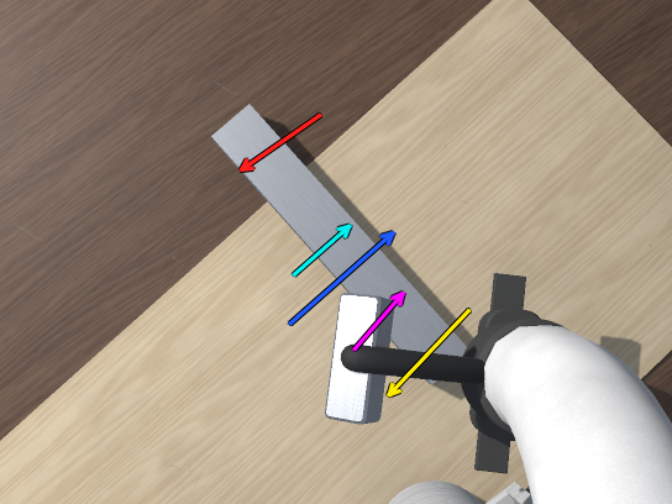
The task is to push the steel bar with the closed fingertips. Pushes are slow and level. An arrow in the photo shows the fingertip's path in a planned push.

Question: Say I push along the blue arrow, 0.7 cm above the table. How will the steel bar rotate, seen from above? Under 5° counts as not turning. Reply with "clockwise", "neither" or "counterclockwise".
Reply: counterclockwise
